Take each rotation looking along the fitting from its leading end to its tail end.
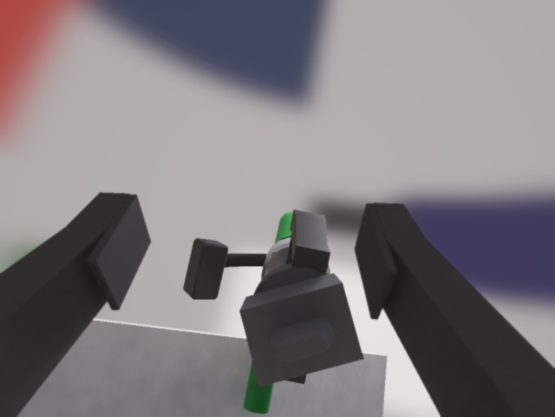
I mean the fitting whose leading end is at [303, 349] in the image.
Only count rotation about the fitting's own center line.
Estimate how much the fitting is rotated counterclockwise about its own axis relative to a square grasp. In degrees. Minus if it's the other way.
26
